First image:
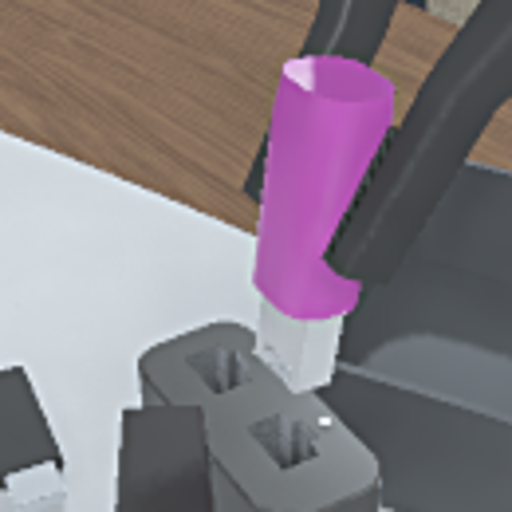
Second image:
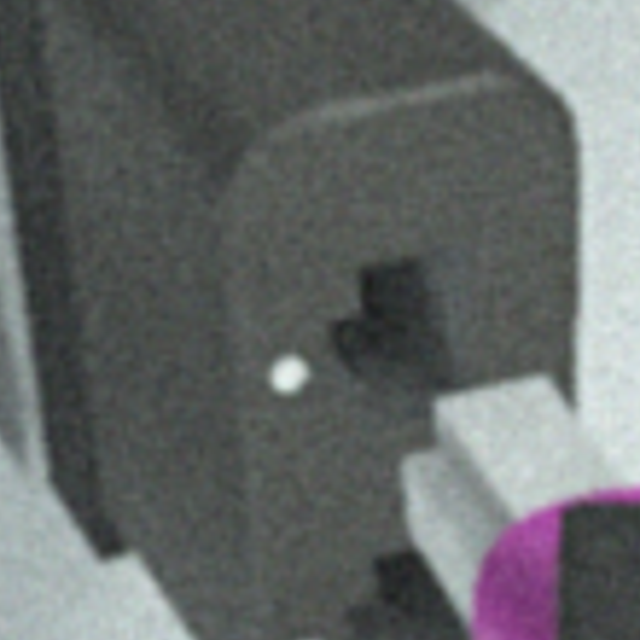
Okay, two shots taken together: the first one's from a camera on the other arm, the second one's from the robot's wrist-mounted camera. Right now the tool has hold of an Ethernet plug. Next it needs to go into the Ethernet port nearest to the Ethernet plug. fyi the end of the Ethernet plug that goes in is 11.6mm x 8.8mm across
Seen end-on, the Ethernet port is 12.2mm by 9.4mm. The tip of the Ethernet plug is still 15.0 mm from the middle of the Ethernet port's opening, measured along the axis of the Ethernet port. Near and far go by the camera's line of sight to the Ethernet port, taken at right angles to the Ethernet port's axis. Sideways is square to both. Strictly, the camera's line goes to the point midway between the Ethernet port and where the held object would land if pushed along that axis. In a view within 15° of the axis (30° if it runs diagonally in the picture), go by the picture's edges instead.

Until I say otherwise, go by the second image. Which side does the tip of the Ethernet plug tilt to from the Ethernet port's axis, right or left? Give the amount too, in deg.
right, 3°
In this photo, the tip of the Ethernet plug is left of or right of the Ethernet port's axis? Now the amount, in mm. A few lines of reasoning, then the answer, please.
Tip at (494, 471), Ethernet port at (415, 339)
Gap along the axis ≈ 15.0 mm
Pushed straight in, it lands at (387, 348)
Its miss has a component of 26.5 px left
Scale that way ≈ 15.99 px/mm
Offset = 26.5 / 15.99 = 1.7 mm
Answer: left, 1.7 mm
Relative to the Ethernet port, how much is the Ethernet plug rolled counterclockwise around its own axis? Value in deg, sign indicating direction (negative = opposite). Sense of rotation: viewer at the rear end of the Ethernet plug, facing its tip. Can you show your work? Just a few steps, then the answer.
Across its tip, its midline runs from (422, 488) to (564, 454)
Matched to the Ethernet port, that would run from (422, 486) to (564, 456)
So it's rolled about 2° counterclockwise
Answer: +2
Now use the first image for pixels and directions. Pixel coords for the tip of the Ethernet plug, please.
(291, 367)
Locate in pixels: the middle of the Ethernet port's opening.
(282, 440)
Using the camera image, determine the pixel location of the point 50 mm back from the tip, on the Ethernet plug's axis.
(338, 79)
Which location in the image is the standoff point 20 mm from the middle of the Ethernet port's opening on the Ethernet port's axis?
(281, 347)
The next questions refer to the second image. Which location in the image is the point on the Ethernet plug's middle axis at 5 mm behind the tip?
(523, 513)
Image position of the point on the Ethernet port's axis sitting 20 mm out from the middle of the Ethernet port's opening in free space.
(561, 505)
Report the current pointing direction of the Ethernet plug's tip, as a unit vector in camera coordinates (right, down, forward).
[-0.43, -0.54, 0.72]
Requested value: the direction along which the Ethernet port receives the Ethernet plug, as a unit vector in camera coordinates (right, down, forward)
[-0.52, -0.56, 0.65]
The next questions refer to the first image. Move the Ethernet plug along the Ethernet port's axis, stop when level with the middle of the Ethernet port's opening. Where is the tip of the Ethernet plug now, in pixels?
(291, 436)
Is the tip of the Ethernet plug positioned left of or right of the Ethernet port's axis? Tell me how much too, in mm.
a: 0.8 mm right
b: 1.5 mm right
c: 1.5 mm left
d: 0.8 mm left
b
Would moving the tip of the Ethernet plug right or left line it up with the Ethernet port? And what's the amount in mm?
left, 1.5 mm
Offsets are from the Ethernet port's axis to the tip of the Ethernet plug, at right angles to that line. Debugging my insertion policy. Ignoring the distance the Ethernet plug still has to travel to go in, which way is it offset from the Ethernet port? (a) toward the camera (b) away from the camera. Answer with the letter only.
b
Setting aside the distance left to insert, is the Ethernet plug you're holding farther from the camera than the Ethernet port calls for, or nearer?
Farther
